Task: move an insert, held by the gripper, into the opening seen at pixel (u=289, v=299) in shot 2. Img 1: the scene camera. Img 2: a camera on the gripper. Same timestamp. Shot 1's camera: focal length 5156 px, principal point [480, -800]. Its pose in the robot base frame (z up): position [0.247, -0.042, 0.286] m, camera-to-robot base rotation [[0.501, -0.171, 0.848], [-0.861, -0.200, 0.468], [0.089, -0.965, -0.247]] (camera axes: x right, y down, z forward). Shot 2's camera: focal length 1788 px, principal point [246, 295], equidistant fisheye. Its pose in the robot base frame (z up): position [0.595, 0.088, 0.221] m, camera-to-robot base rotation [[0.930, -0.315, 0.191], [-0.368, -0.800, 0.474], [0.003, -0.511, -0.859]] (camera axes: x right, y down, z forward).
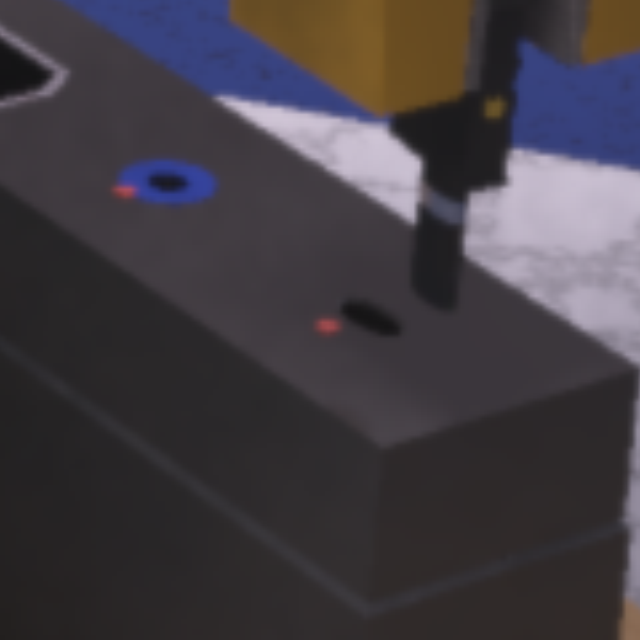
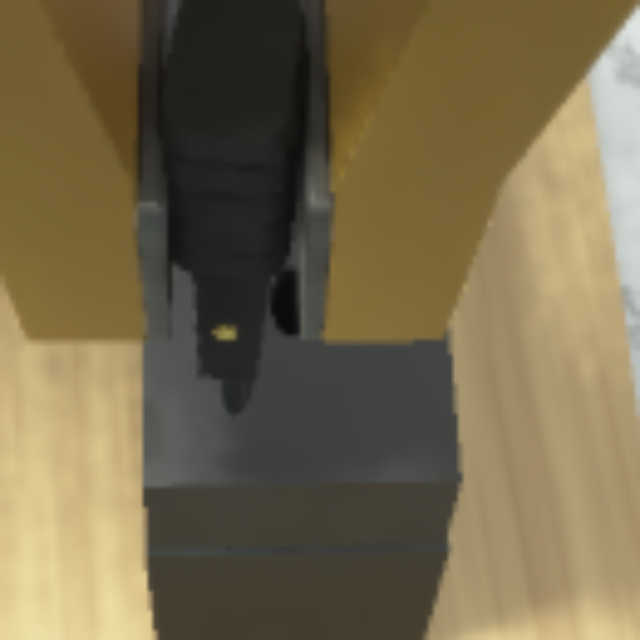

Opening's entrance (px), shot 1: [370, 316]
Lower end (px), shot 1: [433, 295]
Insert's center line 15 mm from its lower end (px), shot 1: [448, 144]
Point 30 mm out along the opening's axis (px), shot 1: [398, 19]
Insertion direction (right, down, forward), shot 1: [-0.09, 0.96, 0.25]
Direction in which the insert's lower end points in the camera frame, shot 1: [-0.09, 0.96, 0.27]
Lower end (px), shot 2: [238, 382]
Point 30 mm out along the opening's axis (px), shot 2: [297, 122]
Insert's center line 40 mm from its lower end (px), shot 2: [233, 132]
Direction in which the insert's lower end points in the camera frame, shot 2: [0.00, 0.50, 0.87]
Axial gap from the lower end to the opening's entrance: 9.9 mm
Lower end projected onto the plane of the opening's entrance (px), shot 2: [238, 430]
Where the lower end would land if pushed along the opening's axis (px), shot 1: [423, 395]

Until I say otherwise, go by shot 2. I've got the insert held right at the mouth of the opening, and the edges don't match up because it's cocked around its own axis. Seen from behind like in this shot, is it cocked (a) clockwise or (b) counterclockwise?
a

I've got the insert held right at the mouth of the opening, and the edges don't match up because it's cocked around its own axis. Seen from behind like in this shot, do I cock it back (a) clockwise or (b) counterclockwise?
b

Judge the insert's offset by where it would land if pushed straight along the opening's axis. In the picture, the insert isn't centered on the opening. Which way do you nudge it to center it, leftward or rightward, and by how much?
Rightward, 4.7 mm

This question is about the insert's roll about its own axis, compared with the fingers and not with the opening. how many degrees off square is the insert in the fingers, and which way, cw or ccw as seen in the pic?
7° cw

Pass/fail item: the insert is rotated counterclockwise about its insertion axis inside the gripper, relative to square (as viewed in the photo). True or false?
False

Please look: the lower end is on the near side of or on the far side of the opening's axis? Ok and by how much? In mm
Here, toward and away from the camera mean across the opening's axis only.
Near side, 14.9 mm

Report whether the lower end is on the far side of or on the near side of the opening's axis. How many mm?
Near side, 14.9 mm

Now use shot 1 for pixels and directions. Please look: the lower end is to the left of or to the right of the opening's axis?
Right

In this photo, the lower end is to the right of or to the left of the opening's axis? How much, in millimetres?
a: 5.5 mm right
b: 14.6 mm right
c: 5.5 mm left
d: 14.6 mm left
a
